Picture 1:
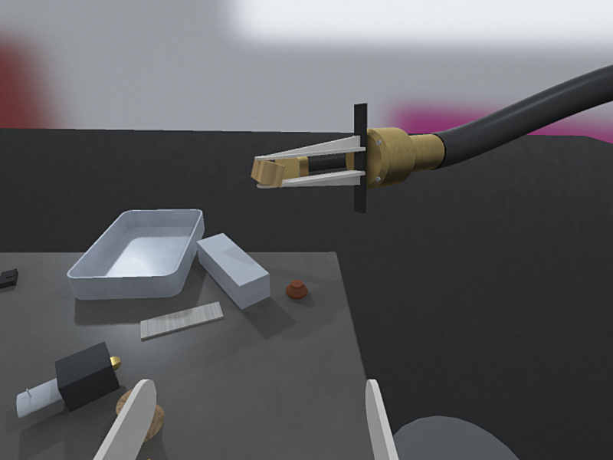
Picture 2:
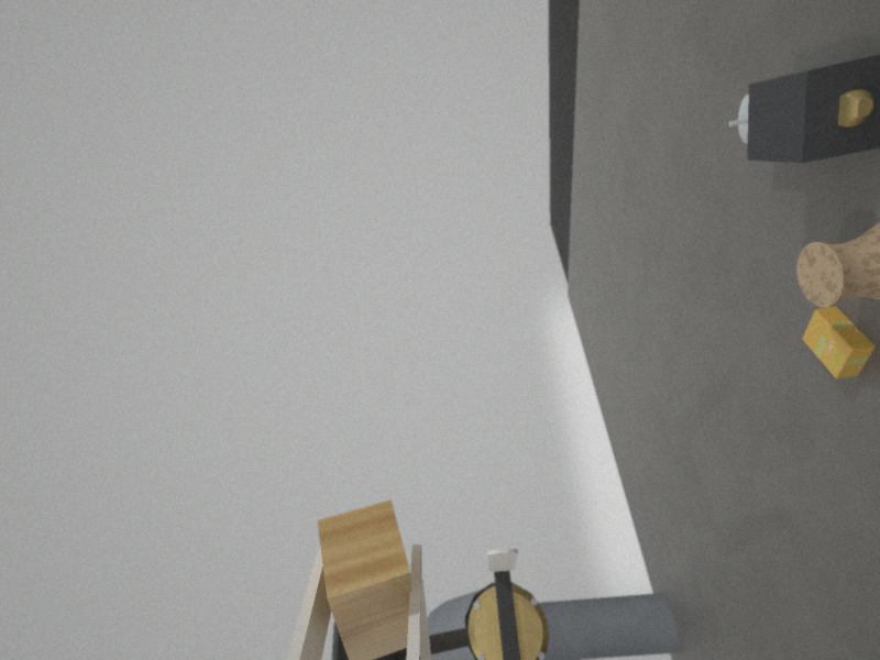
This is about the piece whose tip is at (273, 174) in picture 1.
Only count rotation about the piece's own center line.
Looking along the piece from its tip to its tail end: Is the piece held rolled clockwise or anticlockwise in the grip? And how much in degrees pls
Clockwise, 17 deg
